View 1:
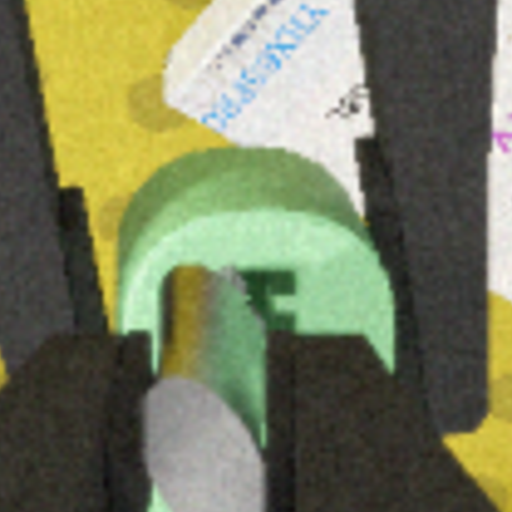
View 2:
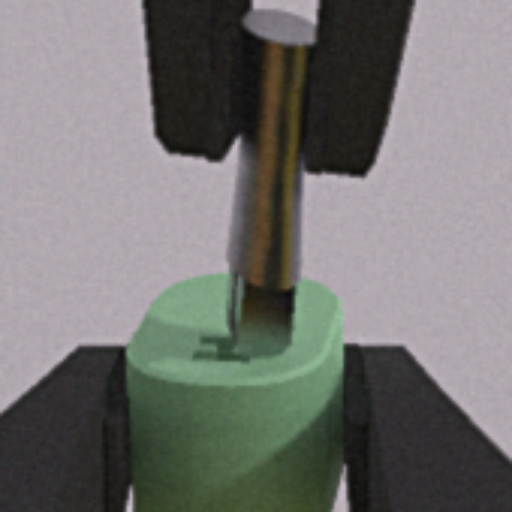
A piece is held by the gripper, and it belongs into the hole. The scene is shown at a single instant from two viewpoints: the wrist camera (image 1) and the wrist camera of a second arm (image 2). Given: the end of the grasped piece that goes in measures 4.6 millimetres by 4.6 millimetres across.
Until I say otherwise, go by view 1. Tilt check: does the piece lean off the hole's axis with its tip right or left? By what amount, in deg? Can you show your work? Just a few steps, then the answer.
Tip at [216, 300]
20 mm back along its center line: [208, 412]
If it were straight, that would be at [241, 413]
The difference has a component of 31.6 px left
At about 17.75 px/mm, that's 31.6 / 17.75 = 1.8 mm
Its tail end leans asin(1.8 / 20) = 5° that way, so its tip points right
=> 5° right

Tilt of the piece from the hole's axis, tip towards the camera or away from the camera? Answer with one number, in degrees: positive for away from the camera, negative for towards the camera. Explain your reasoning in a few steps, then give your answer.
Tip at [216, 300]
20 mm back along its center line: [208, 412]
If it were straight, that would be at [241, 413]
The difference has a component of 7.8 px towards the camera
At about 16.83 px/mm, that's 7.8 / 16.83 = 0.5 mm
Its tail end leans asin(0.5 / 20) = 1° that way, so its tip points away from the camera
=> 1

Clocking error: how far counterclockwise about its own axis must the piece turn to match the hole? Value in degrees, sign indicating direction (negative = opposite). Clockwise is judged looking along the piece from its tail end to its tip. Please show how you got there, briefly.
Across its tip, its midline runs from [193, 310] to [239, 290]
Matched to the hole, that would run from [191, 300] to [241, 301]
So it's rolled about 25° counterclockwise
=> -25

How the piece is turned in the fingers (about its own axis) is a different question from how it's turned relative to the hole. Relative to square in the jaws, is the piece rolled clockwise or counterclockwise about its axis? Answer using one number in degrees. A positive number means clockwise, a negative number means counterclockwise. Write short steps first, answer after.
Across its tip, its midline runs from [193, 310] to [239, 290]
Square in the fingers, that would run from [191, 300] to [241, 301]
So it's rolled about 25° counterclockwise
=> -25

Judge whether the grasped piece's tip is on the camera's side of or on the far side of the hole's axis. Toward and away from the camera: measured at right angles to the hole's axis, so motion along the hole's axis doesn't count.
camera's side

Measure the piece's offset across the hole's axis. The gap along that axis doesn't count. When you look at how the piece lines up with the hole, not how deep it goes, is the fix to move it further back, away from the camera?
Yes

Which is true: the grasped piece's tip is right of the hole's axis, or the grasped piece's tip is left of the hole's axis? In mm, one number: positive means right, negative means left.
-2.6

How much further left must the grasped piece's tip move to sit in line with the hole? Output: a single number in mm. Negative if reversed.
-2.6
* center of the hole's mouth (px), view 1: [260, 305]
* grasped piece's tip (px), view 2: [256, 348]
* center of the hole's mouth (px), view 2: [224, 347]
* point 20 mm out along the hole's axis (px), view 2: [218, 120]
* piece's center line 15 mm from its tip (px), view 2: [269, 179]
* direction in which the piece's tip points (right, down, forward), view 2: [-0.07, 0.96, 0.27]
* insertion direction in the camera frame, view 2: [0.02, 0.97, 0.25]
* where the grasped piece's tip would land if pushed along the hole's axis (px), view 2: [257, 352]
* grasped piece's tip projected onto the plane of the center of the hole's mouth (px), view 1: [216, 299]

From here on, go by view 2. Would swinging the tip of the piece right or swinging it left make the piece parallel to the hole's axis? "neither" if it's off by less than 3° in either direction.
right

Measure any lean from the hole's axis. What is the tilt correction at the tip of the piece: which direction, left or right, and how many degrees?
Right, 5°
